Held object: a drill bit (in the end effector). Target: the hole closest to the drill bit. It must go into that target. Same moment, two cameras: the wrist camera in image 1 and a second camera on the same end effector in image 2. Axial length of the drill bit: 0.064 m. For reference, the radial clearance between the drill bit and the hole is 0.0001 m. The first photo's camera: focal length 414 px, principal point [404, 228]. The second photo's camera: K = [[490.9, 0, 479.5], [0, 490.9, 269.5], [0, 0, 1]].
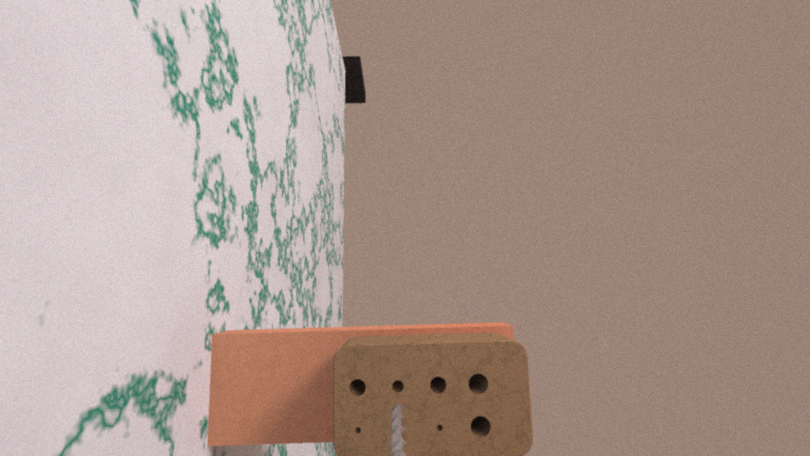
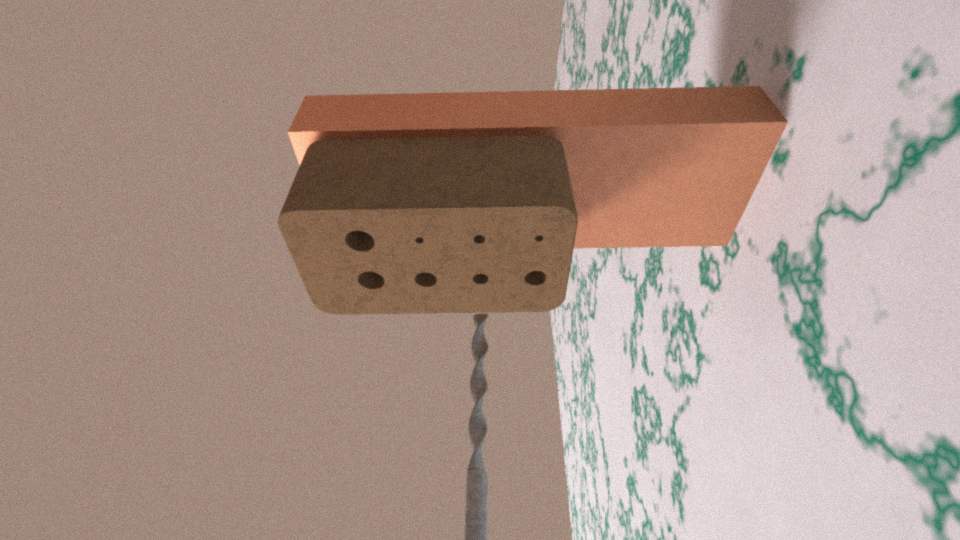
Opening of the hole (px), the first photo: [397, 386]
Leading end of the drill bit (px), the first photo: [397, 408]
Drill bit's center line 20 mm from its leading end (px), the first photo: [398, 432]
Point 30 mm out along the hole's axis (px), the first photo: [396, 411]
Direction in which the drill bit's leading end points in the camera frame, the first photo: [-0.02, 0.12, 0.99]
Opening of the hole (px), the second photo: [480, 279]
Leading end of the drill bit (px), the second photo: [480, 315]
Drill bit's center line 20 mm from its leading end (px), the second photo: [478, 394]
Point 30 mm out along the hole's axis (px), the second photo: [480, 386]
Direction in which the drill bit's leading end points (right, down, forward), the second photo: [0.02, -0.72, 0.69]
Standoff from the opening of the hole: 14.0 mm
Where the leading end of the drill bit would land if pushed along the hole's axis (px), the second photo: [480, 270]
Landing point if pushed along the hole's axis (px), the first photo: [397, 396]

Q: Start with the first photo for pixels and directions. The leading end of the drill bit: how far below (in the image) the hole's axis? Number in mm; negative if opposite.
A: +3.4

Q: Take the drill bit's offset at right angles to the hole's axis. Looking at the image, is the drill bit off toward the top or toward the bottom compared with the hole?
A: It's off toward the bottom of the image.

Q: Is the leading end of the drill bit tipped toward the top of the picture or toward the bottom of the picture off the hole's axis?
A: Up

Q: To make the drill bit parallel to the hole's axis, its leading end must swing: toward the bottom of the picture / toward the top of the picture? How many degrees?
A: 2° down

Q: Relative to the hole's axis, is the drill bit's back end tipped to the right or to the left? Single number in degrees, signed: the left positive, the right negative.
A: -1

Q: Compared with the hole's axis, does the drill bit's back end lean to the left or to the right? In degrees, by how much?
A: 1° right

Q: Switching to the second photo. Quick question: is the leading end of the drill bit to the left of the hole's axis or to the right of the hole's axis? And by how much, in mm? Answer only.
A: 0.0 mm
